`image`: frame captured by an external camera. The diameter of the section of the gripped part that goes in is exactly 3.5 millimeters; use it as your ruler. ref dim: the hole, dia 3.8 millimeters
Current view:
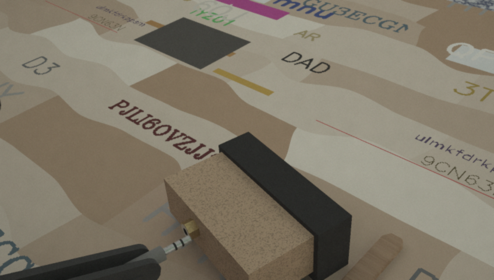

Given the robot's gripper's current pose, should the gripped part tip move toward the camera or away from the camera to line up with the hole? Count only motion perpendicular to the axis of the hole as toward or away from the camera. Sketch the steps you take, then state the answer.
Tip at (190, 238), hole at (185, 231)
Gap along the axis ≈ 2.0 mm
Pushed straight in, it lands at (194, 236)
Its miss has a component of 6.1 px toward the camera
Scale that way ≈ 0.58 px/mm
Offset = 6.1 / 0.58 = 10.5 mm
So: away
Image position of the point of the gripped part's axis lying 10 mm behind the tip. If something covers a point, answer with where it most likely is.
(171, 248)
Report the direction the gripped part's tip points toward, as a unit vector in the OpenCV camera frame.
[0.82, -0.37, 0.43]
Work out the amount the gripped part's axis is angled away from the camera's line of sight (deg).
75 deg
